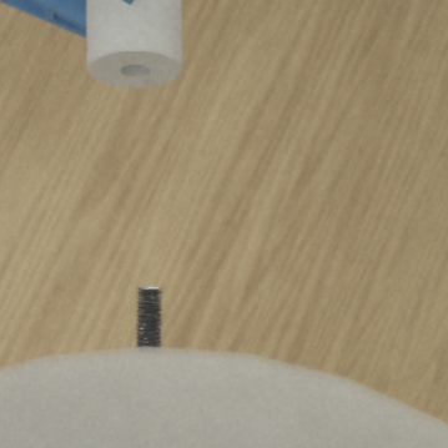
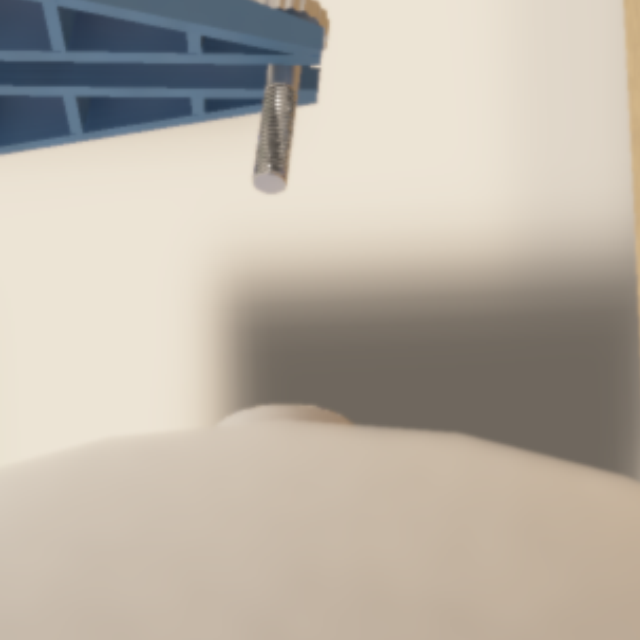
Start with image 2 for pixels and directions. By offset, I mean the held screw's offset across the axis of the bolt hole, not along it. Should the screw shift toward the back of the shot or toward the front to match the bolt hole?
Toward the front

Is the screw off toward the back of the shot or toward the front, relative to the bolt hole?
Toward the back

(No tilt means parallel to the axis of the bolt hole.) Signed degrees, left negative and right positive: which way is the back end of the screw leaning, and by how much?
+6°

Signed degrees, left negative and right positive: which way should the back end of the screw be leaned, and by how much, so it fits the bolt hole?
-6°

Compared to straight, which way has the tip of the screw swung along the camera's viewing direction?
Away from the camera

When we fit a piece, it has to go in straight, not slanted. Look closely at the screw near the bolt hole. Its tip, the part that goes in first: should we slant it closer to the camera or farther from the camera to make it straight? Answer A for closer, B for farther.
A

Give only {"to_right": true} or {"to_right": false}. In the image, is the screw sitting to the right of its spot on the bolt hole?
{"to_right": false}

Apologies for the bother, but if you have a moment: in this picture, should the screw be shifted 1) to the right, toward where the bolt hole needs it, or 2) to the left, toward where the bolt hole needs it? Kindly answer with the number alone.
1
